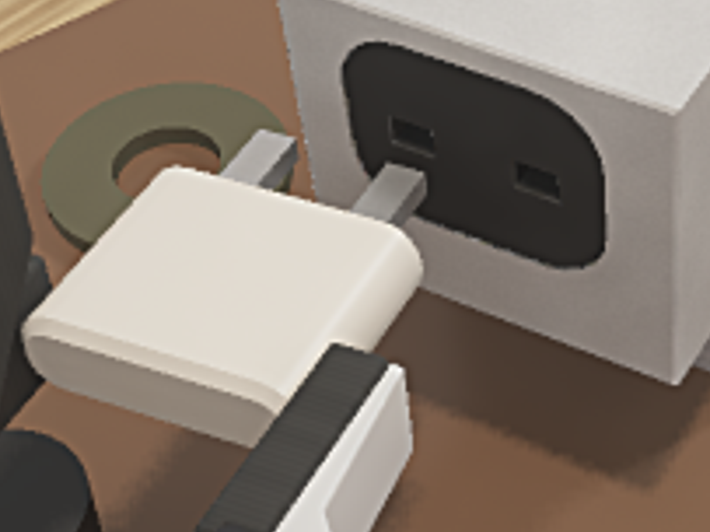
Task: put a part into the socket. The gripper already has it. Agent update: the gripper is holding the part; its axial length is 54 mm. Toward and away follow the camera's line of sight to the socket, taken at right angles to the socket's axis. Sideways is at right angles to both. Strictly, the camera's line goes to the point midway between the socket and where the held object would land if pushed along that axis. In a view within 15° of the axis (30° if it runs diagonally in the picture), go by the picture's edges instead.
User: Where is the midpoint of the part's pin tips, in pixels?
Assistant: [344, 158]
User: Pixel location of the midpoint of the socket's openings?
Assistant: [473, 159]
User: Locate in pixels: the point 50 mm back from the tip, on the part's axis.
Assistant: [169, 376]
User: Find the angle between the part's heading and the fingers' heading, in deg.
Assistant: 0.0 degrees
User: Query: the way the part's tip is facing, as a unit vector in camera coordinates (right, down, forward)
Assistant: [0.37, -0.66, 0.66]
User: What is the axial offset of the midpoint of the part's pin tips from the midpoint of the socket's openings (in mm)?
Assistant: 9 mm
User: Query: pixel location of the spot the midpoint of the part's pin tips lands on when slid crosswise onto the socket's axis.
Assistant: [444, 194]
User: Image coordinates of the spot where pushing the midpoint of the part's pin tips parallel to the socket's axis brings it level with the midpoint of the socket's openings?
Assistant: [374, 124]
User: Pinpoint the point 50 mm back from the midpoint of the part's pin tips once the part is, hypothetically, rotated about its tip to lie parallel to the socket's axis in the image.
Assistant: [145, 382]
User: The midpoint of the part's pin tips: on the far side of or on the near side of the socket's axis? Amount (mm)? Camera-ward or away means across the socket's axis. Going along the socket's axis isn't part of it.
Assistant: Far side, 10 mm
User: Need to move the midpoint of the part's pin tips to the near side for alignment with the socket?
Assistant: Yes
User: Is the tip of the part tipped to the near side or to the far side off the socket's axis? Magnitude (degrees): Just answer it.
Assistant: Far side, 6.2 degrees
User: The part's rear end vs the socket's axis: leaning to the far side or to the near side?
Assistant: Near side
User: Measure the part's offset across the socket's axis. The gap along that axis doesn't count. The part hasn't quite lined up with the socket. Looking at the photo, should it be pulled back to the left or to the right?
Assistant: It should be pulled back to the right.
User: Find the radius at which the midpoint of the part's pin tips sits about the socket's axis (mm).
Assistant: 18 mm
